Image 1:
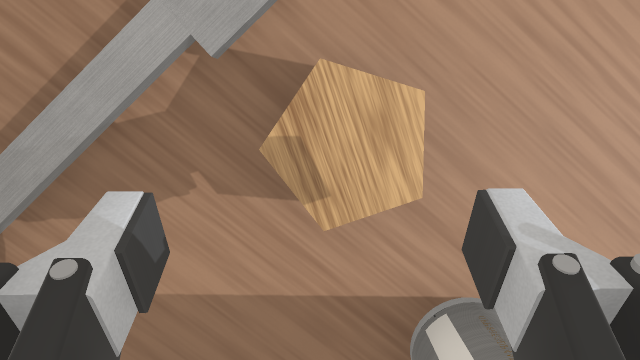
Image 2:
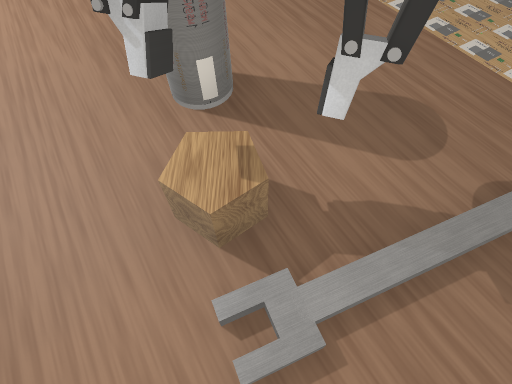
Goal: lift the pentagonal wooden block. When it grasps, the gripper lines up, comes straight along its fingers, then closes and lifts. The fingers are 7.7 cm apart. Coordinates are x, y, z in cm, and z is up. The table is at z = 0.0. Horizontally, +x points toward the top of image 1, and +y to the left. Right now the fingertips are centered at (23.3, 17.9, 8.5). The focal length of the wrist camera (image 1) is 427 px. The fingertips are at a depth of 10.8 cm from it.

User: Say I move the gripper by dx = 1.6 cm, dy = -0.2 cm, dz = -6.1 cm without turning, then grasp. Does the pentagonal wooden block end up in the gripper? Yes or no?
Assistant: Yes

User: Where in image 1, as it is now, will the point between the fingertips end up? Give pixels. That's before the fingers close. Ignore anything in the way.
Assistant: (320, 135)

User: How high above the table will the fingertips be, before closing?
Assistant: 2.4 cm

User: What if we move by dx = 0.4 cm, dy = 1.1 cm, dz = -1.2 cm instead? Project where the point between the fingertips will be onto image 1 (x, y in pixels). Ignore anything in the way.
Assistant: (277, 194)

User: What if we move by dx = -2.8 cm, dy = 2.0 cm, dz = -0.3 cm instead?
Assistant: (243, 316)
